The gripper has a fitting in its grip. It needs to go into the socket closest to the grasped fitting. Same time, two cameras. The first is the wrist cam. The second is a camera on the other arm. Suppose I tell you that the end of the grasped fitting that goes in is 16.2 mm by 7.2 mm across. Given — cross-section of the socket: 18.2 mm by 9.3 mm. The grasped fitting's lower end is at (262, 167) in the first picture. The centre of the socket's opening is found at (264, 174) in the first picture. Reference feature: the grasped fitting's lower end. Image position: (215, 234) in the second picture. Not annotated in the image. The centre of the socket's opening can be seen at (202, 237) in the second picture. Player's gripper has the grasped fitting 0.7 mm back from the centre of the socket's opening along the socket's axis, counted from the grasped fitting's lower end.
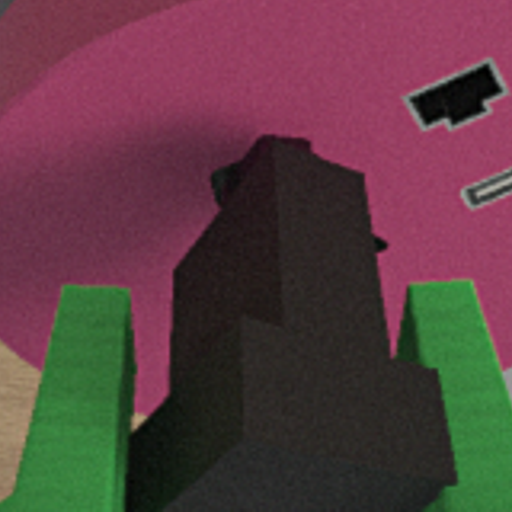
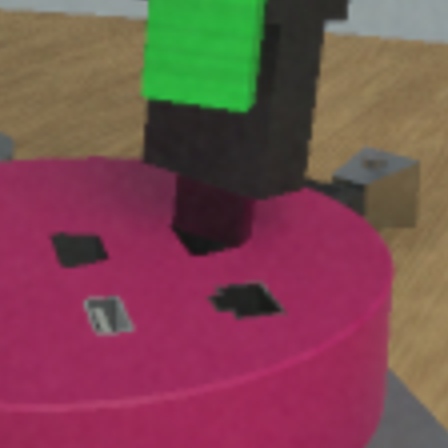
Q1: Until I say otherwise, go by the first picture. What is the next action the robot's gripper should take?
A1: Tilt the fitting's back end 3 deg right and 5 deg away from the camera, pivoting on its leading end. Twist it 35 deg clockwise, as seen from its back end. Shift the fitting 2 mm away from the camera. Then push it straight in.
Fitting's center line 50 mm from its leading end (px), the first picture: (275, 470)
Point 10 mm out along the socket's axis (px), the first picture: (270, 227)
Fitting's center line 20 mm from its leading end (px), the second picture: (226, 129)
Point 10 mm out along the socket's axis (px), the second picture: (202, 186)
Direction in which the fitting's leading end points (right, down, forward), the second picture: [-0.12, 0.97, 0.23]
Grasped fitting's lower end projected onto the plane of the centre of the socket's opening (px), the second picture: (215, 237)
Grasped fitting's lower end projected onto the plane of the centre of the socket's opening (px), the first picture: (262, 164)

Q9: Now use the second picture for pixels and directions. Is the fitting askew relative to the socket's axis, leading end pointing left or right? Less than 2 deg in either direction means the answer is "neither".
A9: Left

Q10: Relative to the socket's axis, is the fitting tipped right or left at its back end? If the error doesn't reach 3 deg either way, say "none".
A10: Right
